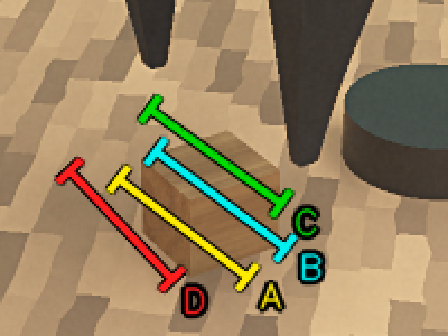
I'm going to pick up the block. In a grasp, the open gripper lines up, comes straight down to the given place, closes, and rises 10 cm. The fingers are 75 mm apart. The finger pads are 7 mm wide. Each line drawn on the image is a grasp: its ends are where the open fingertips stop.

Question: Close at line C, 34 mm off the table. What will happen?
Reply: The fingers miss it, and close on air.
